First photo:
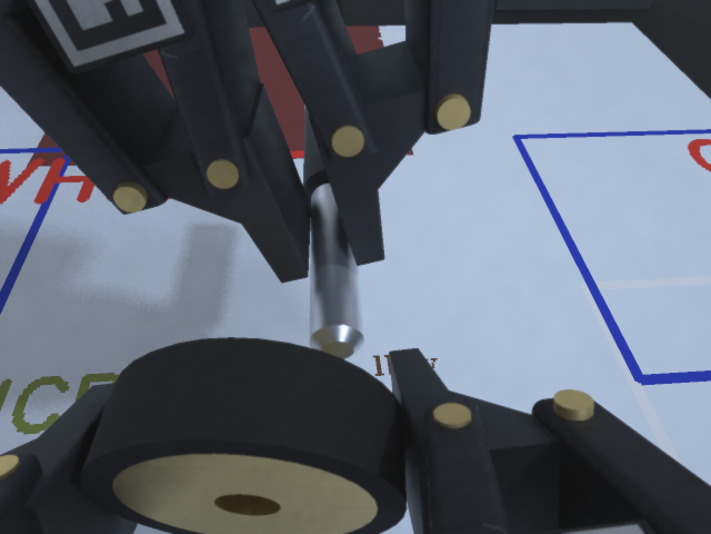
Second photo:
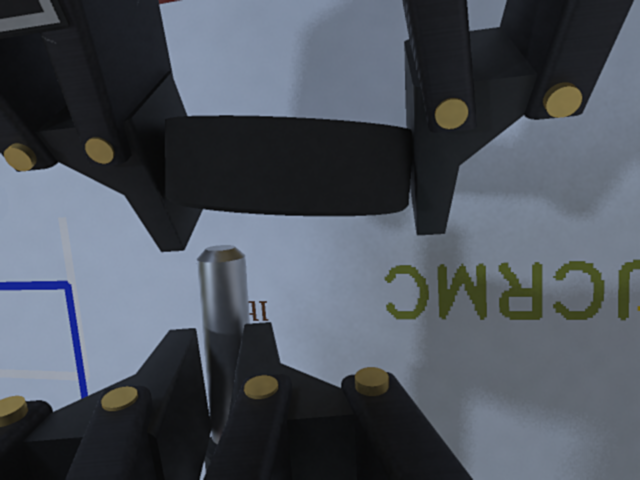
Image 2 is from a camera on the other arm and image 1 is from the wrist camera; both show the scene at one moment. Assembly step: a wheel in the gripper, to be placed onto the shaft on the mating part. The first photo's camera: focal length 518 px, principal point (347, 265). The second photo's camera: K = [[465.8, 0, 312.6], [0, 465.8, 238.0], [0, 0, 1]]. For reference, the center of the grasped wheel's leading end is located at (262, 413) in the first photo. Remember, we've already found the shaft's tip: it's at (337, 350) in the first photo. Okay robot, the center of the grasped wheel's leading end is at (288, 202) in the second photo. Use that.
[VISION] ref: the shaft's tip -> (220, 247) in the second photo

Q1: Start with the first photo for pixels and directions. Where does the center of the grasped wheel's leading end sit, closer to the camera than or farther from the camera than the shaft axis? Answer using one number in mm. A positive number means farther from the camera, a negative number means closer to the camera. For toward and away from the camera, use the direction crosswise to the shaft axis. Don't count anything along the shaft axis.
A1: 6
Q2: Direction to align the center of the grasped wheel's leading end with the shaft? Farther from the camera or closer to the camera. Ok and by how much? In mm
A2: Closer, 6 mm
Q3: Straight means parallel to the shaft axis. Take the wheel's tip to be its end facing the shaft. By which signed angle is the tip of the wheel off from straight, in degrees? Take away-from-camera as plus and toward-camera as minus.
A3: -2°
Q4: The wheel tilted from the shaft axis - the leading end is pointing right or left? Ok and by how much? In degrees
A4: Right, 4°
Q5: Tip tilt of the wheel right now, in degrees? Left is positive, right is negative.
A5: -4°
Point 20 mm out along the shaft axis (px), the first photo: (341, 472)
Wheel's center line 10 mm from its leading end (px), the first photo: (252, 476)
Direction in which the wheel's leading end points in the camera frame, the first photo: [0.04, -0.75, 0.66]
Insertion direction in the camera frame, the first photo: [-0.04, -0.73, 0.68]
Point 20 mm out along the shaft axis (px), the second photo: (212, 140)
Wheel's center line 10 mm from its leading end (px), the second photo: (290, 149)
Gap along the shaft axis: 8 mm
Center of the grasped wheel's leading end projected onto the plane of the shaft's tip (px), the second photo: (290, 242)
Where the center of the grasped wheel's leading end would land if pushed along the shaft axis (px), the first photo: (265, 371)
